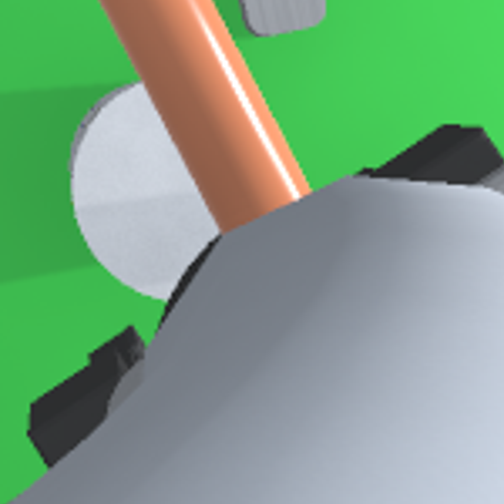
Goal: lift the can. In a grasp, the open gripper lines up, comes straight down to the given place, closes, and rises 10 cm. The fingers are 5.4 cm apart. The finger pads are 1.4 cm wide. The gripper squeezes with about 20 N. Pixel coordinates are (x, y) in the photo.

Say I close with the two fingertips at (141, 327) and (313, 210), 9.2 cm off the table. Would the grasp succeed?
No
